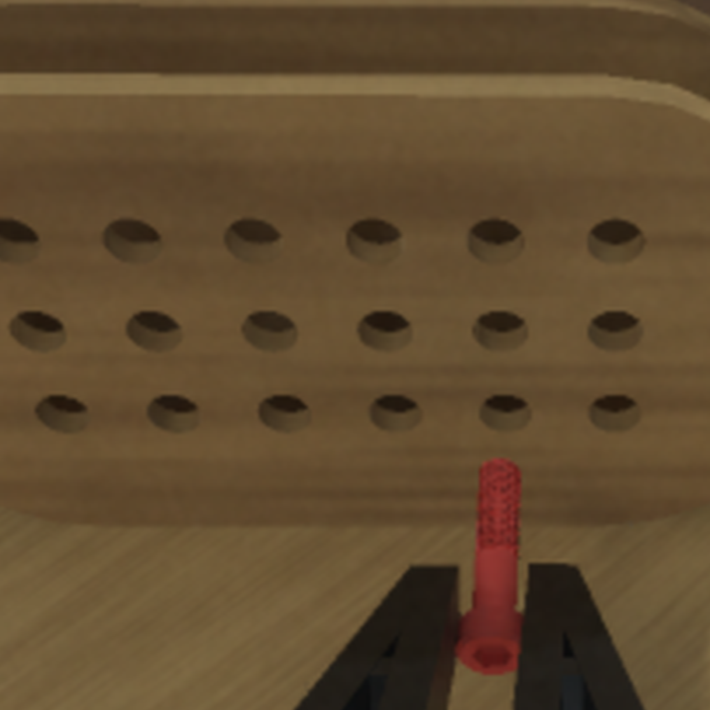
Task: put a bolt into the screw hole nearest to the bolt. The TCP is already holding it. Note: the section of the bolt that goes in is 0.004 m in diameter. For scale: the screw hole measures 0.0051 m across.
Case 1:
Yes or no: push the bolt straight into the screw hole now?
Yes. It's lined up and straight, so guide it straight in.
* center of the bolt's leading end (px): (500, 471)
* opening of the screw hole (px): (505, 413)
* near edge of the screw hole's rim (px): (506, 394)
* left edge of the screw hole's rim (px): (478, 412)
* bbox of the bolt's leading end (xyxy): [478, 457, 521, 486]
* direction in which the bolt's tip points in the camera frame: [-0.02, -0.75, 0.66]
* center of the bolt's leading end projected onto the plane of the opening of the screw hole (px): (502, 412)
